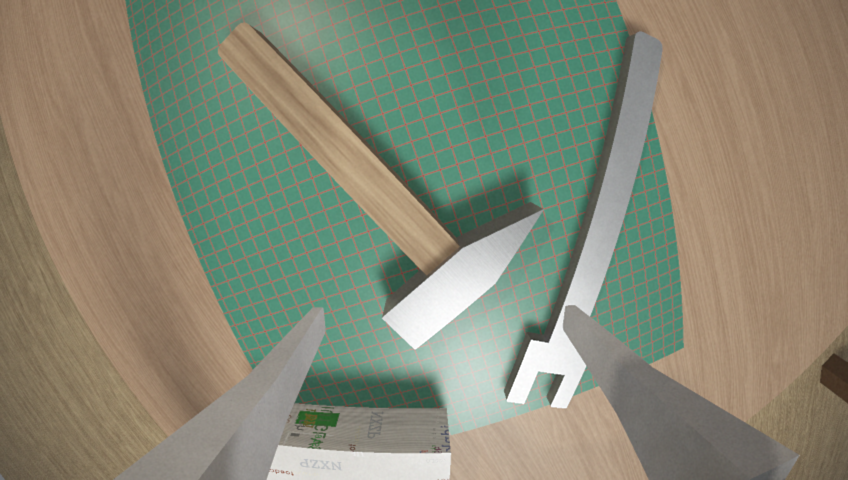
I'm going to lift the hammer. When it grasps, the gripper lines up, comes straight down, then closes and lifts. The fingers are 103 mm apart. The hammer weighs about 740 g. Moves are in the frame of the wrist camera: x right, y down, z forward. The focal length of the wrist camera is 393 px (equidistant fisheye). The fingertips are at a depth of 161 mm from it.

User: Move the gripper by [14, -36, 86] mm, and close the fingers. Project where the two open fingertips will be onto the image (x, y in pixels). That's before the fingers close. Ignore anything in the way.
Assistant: [379, 235] and [539, 235]

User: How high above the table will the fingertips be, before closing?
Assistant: 12 mm

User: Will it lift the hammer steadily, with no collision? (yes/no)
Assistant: no

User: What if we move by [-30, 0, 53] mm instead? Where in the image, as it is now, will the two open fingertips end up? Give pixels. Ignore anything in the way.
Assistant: [297, 298] and [480, 299]

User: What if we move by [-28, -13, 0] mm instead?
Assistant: [263, 287] and [503, 289]

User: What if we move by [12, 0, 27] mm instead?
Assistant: [362, 308] and [568, 305]
